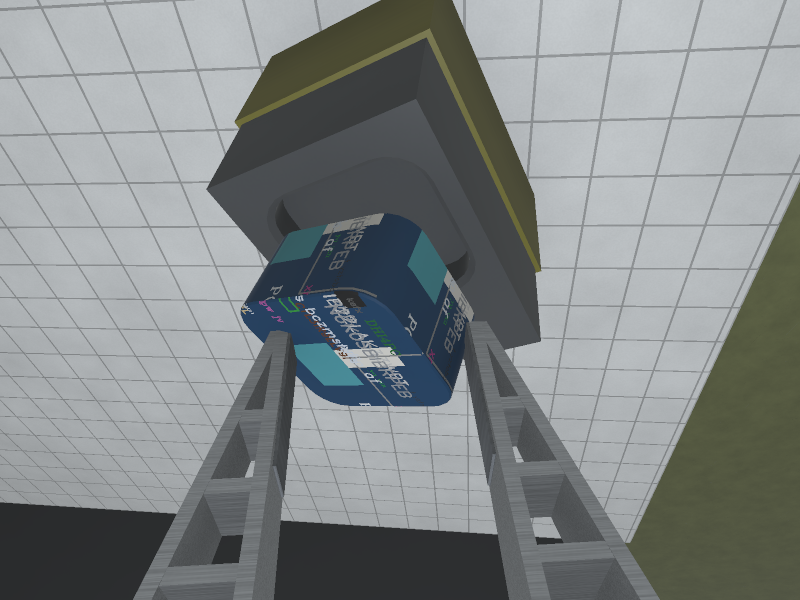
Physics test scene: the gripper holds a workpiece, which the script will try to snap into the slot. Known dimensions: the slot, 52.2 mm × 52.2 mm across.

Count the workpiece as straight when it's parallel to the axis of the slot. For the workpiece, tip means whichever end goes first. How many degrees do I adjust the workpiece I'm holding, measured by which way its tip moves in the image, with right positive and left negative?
-11°
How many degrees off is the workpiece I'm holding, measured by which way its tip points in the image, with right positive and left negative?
11°
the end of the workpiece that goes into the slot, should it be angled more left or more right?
left
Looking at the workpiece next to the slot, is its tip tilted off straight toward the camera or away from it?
Its tip is tilted off toward the camera.
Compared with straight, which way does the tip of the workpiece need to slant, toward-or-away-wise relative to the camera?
Away from the camera
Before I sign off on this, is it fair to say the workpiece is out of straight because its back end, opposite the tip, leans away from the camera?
Yes
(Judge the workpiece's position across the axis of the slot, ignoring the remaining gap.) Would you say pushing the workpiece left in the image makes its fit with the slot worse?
No
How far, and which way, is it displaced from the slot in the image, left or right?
3.8 mm right
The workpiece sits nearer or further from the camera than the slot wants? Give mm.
Nearer, 5.8 mm.
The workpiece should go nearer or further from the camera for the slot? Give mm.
Further, 5.8 mm.
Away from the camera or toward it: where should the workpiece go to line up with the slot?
Away from it
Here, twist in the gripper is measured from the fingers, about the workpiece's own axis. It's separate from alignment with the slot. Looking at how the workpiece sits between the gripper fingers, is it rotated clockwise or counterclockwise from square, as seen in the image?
Counterclockwise
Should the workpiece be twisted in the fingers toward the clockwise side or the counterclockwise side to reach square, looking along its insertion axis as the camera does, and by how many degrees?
the clockwise side, 30 degrees
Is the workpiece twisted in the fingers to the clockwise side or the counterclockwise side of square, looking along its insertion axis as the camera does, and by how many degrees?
the counterclockwise side, 30 degrees
